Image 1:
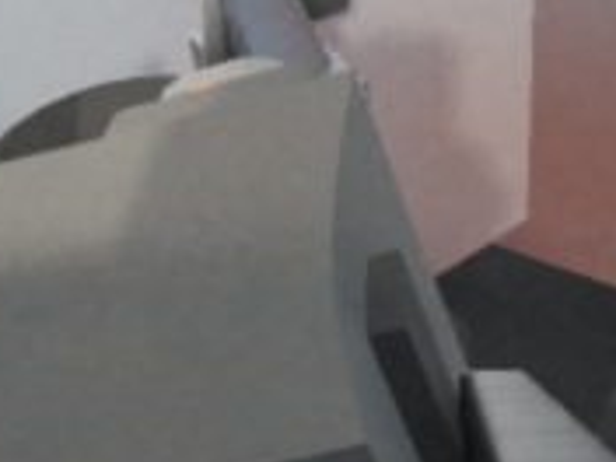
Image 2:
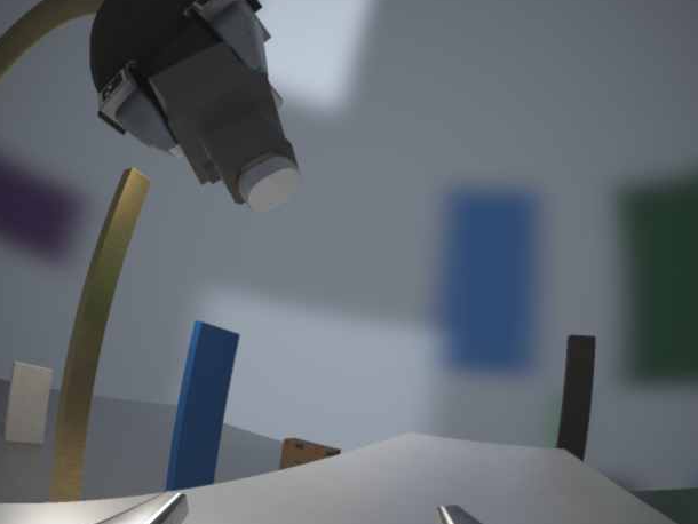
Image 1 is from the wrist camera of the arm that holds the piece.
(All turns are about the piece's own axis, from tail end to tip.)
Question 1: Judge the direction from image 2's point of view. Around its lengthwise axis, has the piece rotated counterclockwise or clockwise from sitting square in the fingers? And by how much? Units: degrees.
18.6° clockwise
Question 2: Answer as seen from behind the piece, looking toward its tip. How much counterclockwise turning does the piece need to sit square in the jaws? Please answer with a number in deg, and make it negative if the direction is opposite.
-18.6
